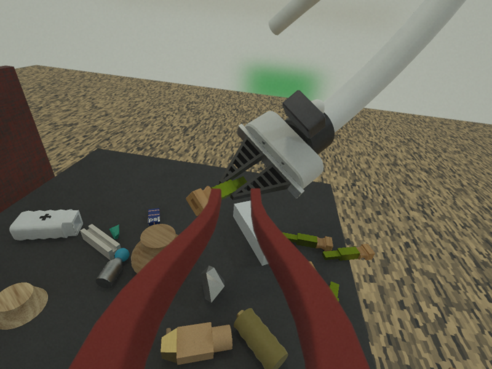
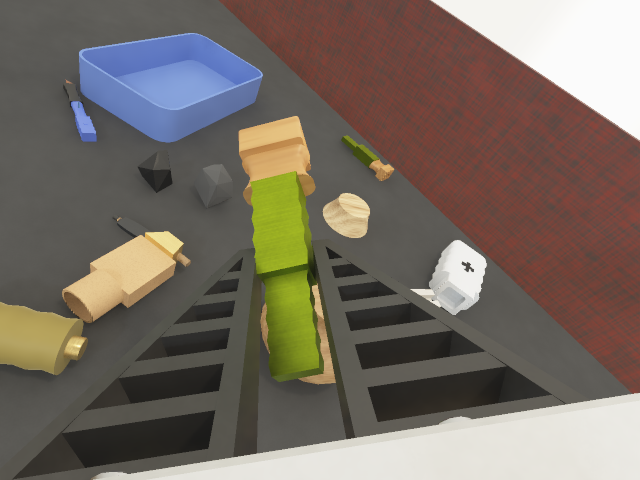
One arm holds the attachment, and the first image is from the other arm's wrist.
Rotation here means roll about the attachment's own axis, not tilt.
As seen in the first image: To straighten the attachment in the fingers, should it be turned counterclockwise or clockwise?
counterclockwise
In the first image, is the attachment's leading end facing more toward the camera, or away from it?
toward
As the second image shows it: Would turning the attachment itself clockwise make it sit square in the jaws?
yes
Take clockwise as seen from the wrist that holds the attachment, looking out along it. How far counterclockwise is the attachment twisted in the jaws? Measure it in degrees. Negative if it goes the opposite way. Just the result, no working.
10.0
